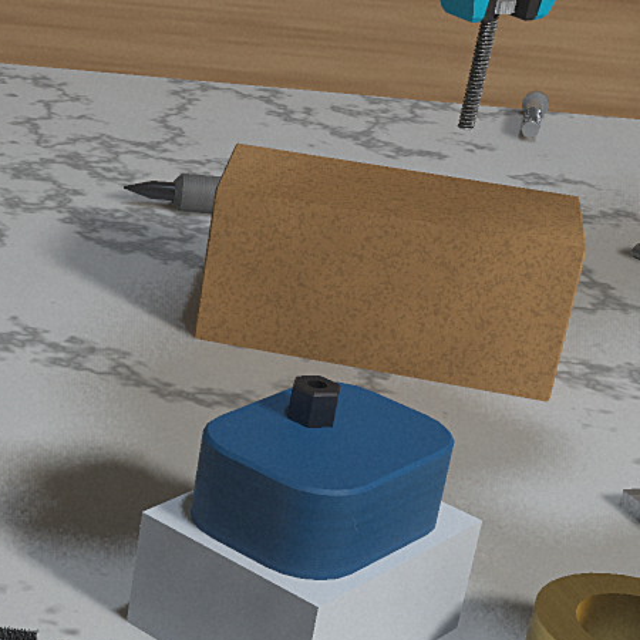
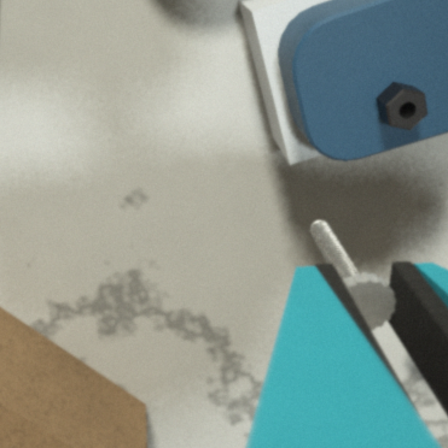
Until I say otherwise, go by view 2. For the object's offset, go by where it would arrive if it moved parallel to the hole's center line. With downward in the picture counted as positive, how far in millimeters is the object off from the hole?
+6.7 mm
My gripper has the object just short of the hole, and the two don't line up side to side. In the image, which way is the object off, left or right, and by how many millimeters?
Left, 27.6 mm
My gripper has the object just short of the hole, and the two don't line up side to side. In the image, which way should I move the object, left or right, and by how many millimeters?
Right, 27.6 mm
